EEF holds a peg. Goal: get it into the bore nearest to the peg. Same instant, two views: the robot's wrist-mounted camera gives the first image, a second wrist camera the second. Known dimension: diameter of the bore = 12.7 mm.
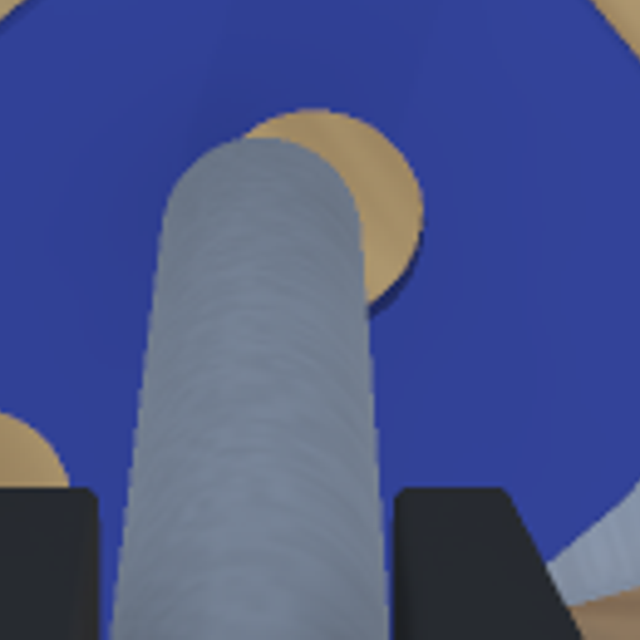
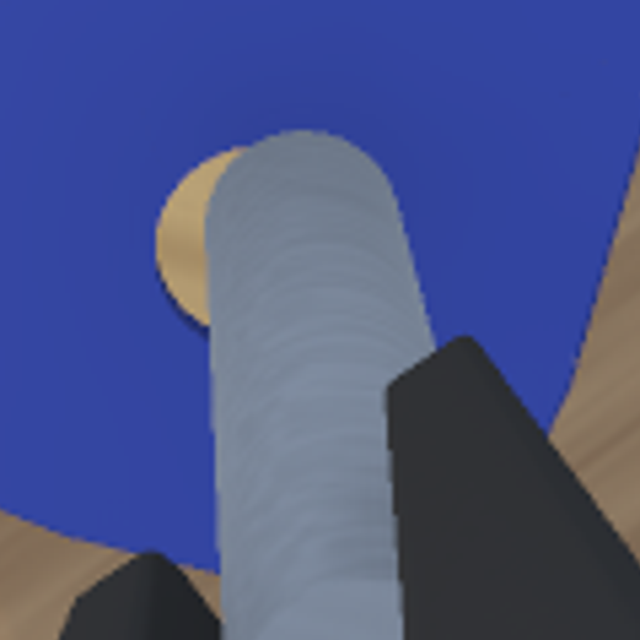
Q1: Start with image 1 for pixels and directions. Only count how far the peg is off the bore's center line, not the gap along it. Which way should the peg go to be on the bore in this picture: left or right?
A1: right
